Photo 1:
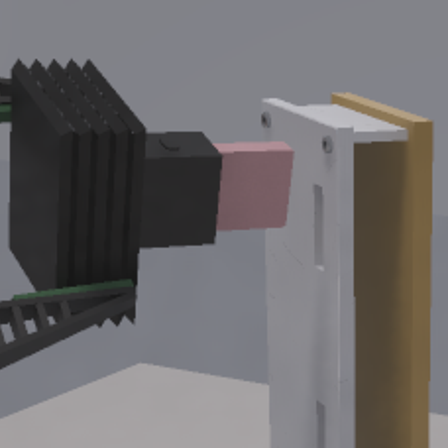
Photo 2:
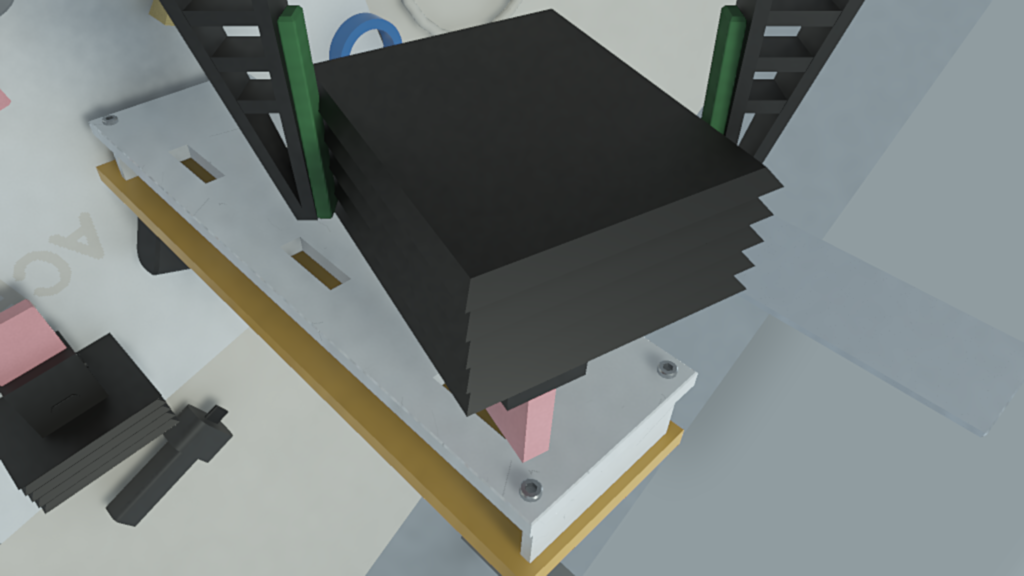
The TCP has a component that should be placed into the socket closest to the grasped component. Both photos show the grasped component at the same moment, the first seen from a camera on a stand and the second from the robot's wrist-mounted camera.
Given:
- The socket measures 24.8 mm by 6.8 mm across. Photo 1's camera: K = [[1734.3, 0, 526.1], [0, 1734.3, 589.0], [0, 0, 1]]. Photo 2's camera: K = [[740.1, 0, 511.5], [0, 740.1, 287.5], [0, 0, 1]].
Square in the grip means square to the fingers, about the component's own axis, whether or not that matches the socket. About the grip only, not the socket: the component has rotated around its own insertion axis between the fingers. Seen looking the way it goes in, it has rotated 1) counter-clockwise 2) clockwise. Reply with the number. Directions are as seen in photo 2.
1

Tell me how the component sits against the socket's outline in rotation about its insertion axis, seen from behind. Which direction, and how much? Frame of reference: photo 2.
Clockwise, 15 degrees

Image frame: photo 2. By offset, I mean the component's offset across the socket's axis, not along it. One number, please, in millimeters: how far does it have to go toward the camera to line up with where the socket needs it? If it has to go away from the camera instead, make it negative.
-13.9 mm

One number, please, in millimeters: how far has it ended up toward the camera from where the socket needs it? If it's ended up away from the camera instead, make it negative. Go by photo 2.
+13.9 mm

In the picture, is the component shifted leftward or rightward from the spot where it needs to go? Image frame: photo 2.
It's shifted rightward.

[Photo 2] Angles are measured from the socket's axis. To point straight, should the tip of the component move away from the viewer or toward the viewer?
toward

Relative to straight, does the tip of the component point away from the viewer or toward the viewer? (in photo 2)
away
